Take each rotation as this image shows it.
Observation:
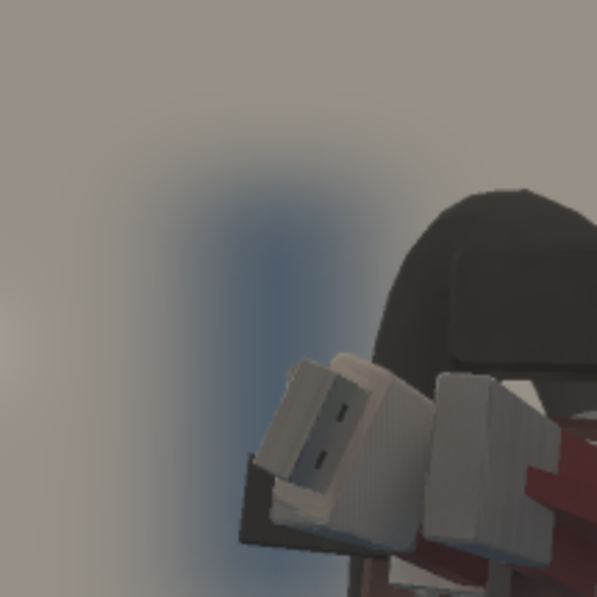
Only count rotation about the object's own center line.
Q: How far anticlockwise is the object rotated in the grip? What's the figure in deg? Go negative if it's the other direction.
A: -19
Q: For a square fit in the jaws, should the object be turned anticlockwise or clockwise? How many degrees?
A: 19° anticlockwise
